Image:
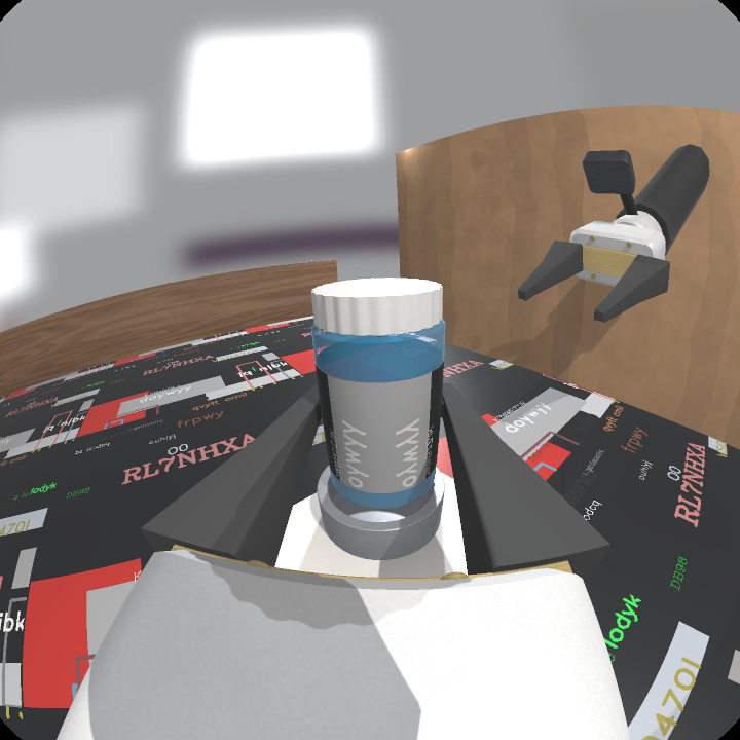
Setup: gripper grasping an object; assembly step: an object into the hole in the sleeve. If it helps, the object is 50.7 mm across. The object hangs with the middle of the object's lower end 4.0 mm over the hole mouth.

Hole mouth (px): (380, 482)
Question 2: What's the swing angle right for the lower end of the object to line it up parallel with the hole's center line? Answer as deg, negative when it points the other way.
0
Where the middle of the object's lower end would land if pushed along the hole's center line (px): (383, 479)
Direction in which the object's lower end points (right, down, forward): [0.04, 0.92, 0.40]
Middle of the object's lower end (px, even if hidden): (383, 473)
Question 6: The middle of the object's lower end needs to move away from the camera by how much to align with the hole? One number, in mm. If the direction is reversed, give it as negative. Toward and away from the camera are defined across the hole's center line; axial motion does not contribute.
-2.4
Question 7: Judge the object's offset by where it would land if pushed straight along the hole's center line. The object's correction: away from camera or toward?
Toward the camera.
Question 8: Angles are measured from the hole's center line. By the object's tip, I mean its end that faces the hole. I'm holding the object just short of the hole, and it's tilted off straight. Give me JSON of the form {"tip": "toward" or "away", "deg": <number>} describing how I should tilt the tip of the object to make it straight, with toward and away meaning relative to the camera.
{"tip": "toward", "deg": 2}
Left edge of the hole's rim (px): (327, 482)
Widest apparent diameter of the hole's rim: 107 px
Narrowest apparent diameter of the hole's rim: 70 px
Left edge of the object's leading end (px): (335, 473)
